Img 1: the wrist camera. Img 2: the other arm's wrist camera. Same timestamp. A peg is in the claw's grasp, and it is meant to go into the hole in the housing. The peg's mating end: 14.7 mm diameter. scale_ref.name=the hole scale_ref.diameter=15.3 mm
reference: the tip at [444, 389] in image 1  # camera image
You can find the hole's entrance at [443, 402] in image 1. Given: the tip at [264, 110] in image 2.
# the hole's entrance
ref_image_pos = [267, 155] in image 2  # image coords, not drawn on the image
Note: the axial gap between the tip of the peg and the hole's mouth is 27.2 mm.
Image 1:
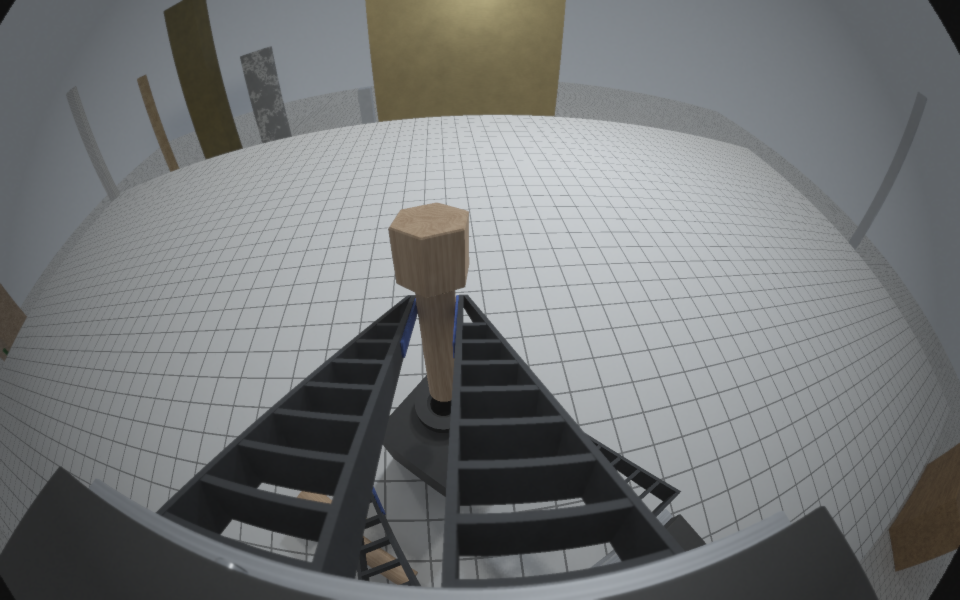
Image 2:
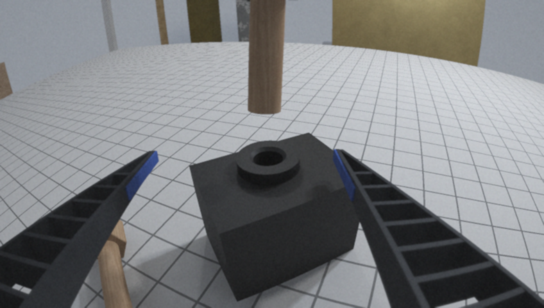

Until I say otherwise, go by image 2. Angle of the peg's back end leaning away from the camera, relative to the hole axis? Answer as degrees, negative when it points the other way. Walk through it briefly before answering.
If it were straight, the peg would be seen about 68° from end-on
It's seen about 76° from end-on
Its back end leans 76 - 68 = 8° away from the camera, so its tip points towards the camera
So: +8

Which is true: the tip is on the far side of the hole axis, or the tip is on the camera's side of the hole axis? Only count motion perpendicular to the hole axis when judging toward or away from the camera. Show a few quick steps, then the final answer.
Image 2: tip at [264, 110], hole at [267, 155]
Image 1: tip at [444, 389], hole at [443, 402]
Let g be the gap along the axis, d the offset away from image 2's camera, and s the offset to the right in image 2
s ≈ -0.4 mm
In image 2 it looks 20.1 mm out along the axis: 0.85 g + 0.52 d = 20.1
In image 1 it looks 6.3 mm out along the axis: 0.42 g + 0.85 d + 0.31 s = 6.3
Solving: g = 27.3 mm, d = -5.9 mm
So: Camera's side

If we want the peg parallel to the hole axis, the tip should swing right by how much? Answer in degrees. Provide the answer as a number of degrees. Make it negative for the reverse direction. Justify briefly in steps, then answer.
Tip at [264, 110]
30 mm back along its center line: [266, 41]
If it were straight, that would be at [260, 42]
The difference has a component of 6.1 px right
At about 2.44 px/mm, that's 6.1 / 2.44 = 2.5 mm
Its back end leans asin(2.5 / 30) = 5° that way, so its tip points left
So: +5

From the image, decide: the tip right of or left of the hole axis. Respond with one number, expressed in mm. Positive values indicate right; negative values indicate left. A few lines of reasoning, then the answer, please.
Tip at [264, 110], hole at [267, 155]
Gap along the axis ≈ 27.2 mm
Pushed straight in, it lands at [267, 162]
Its miss has a component of 0.8 px left
Scale that way ≈ 2.02 px/mm
Offset = 0.8 / 2.02 = 0.4 mm
So: -0.4
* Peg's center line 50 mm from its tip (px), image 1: [436, 311]
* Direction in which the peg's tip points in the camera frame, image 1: [0.00, 0.78, 0.63]
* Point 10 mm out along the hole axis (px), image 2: [266, 138]
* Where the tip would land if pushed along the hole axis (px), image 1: [447, 410]

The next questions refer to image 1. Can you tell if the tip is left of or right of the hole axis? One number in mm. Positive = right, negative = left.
+1.7

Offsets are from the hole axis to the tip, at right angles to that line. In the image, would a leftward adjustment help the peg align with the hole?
Yes
